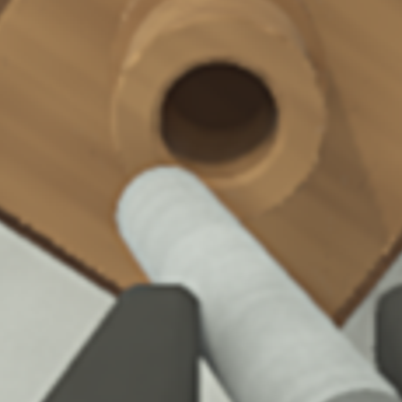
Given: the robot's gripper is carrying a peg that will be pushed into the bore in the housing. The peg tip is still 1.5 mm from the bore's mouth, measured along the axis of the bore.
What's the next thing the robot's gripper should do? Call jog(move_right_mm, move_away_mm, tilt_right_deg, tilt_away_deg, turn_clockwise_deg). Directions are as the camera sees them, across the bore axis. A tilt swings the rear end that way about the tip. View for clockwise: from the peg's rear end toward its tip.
jog(5.2, -9.6, -15, 1, 0)

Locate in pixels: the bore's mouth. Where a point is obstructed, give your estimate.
(219, 122)

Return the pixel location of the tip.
(164, 213)

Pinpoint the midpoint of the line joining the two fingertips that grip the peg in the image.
(288, 328)

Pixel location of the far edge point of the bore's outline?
(215, 181)

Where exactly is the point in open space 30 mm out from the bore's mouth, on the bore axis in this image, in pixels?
(221, 212)

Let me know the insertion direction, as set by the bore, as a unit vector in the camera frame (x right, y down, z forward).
[0.00, -0.38, 0.92]

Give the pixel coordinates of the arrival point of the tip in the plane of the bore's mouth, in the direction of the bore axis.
(165, 209)
